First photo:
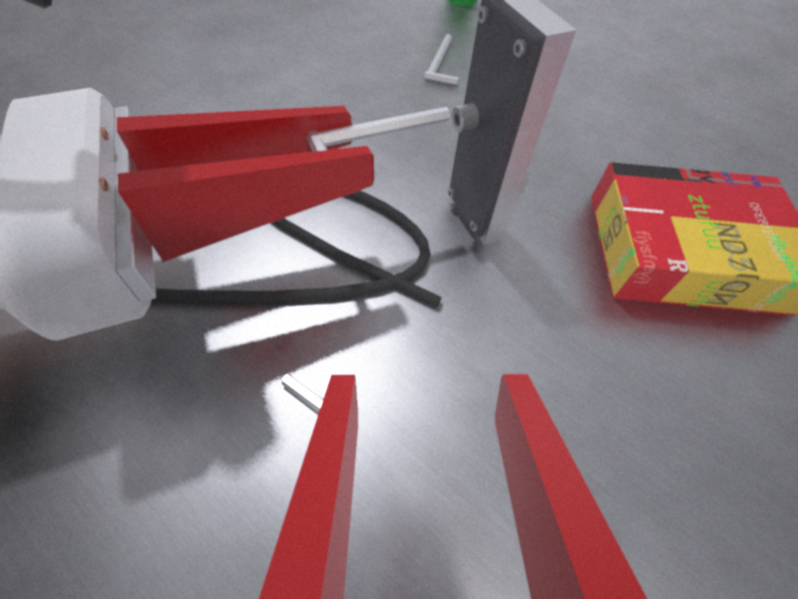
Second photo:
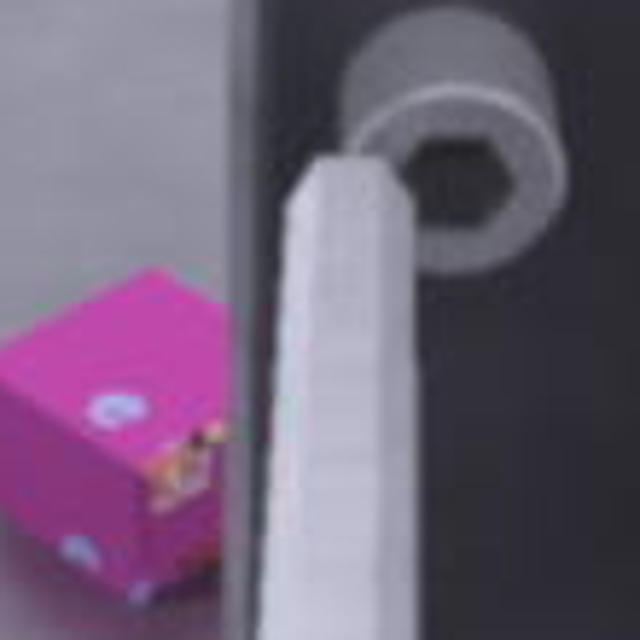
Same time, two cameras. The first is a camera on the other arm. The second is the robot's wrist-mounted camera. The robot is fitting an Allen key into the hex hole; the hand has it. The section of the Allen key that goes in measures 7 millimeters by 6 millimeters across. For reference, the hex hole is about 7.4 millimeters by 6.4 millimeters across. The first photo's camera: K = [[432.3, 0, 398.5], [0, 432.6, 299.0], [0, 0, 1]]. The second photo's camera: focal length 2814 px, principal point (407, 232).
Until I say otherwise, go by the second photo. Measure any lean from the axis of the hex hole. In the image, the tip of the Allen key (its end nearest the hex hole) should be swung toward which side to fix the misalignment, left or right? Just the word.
left
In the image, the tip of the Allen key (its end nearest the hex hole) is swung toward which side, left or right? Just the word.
right
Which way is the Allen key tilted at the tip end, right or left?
Right
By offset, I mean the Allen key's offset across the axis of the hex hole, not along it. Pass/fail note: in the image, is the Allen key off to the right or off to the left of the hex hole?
Off to the left
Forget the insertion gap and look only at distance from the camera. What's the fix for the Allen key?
Move it away from the camera.
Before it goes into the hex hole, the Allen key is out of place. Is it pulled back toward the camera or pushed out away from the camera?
Pulled back
